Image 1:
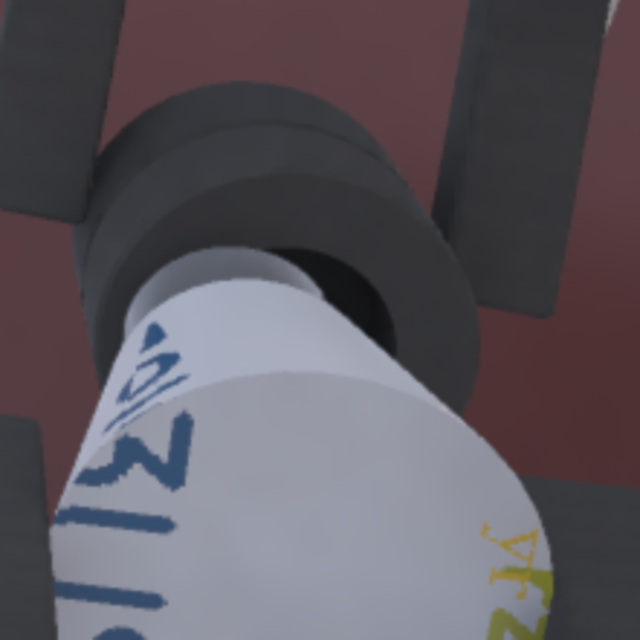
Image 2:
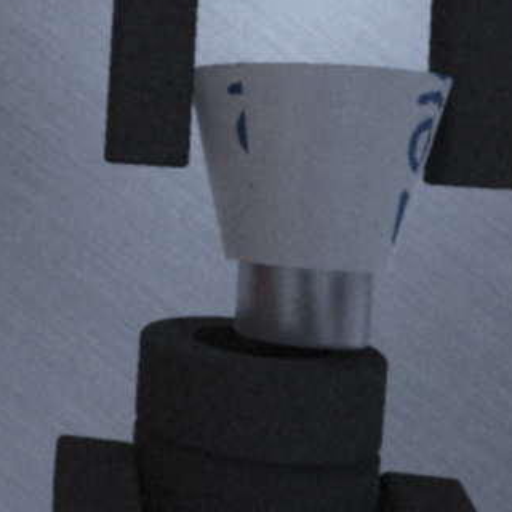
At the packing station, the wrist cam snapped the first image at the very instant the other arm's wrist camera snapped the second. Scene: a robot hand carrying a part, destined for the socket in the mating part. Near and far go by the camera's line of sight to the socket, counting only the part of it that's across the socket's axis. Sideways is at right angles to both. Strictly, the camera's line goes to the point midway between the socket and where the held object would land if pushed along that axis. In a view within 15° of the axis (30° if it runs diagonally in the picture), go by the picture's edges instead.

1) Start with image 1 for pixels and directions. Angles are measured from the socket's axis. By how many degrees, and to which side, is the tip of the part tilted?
3° to the right
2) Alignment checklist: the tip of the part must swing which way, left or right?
left
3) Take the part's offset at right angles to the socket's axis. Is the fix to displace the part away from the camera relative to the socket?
Yes
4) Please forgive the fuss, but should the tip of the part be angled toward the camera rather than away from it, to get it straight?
No
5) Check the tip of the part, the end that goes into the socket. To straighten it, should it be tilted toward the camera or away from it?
Away from it
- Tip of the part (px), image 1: (227, 335)
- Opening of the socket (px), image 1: (285, 348)
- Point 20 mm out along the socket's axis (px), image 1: (337, 472)
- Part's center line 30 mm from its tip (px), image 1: (288, 572)
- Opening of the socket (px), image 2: (260, 341)
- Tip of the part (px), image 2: (301, 339)
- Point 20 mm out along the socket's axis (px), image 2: (272, 179)
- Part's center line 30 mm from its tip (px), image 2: (313, 93)
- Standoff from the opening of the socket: 0.8 mm
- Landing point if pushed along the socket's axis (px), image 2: (300, 345)
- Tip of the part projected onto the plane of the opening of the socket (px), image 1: (226, 331)
